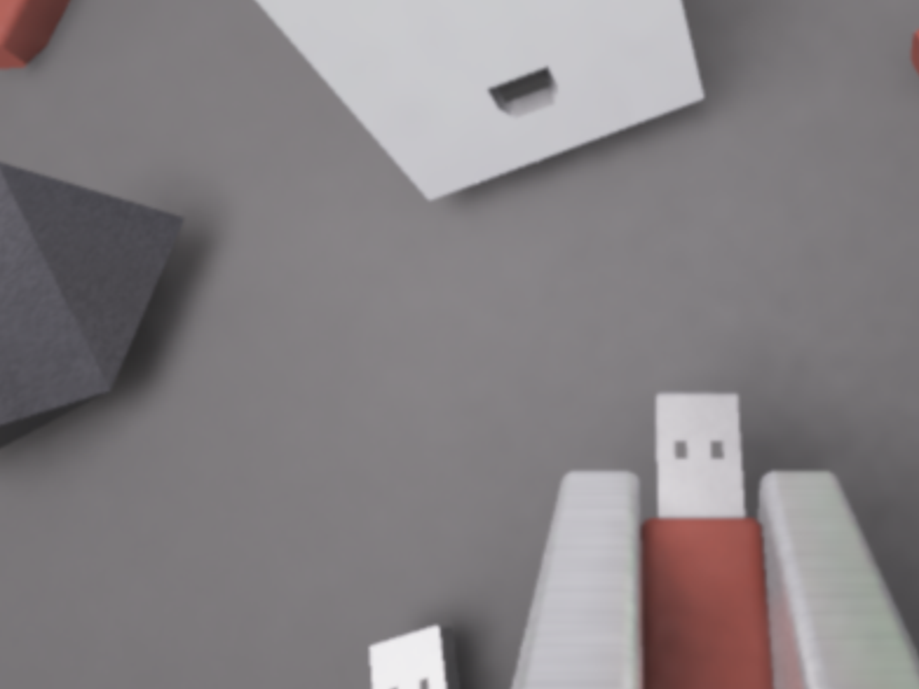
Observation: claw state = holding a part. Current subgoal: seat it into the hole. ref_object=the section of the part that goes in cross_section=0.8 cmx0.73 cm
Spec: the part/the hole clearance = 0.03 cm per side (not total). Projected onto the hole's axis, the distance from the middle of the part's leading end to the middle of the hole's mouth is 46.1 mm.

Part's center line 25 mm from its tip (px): [704, 679]
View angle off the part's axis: 75°
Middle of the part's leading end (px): [694, 401]
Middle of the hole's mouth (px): [526, 94]
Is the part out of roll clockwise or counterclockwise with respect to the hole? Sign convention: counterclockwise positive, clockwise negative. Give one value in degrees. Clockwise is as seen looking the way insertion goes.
-12
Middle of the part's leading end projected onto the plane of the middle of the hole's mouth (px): [583, 77]
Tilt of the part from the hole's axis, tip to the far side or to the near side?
Near side
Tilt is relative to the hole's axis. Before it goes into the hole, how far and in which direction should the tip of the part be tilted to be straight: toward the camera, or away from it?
2° away from the camera
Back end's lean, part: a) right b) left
b
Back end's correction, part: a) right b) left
a
